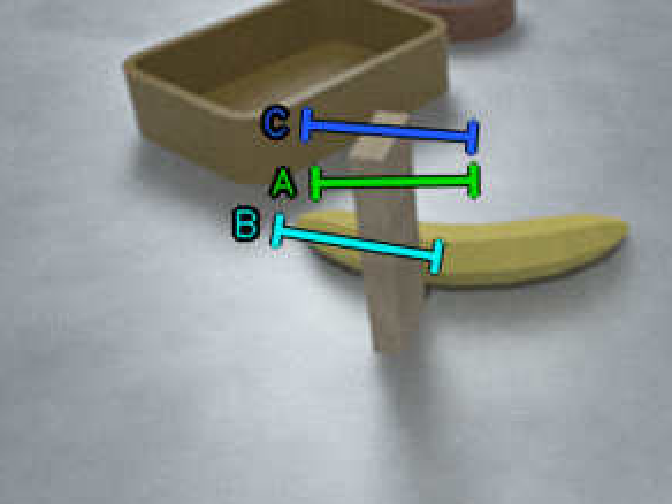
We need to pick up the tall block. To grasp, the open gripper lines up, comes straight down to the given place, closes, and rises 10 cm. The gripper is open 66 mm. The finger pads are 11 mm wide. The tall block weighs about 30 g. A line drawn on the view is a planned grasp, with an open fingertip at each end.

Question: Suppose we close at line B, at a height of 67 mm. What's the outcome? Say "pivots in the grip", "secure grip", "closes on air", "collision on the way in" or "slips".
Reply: closes on air
